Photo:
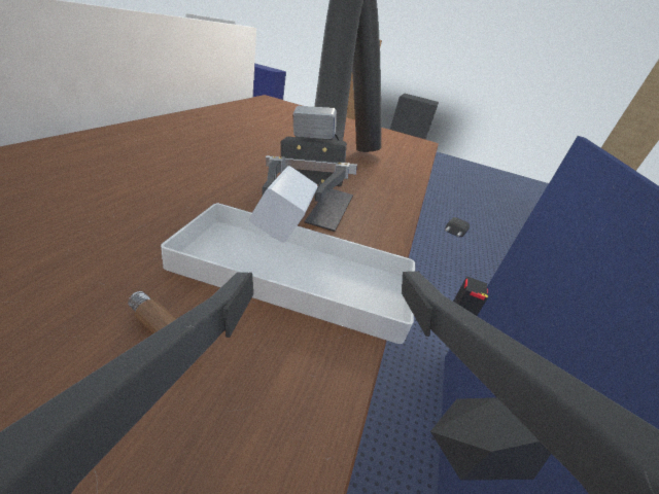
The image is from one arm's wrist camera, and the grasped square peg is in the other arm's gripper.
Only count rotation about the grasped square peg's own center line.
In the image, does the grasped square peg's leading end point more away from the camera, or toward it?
toward

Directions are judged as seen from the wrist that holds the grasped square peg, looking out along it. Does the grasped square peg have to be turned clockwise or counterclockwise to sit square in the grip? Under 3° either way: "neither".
clockwise

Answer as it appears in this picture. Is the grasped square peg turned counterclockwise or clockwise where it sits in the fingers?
clockwise
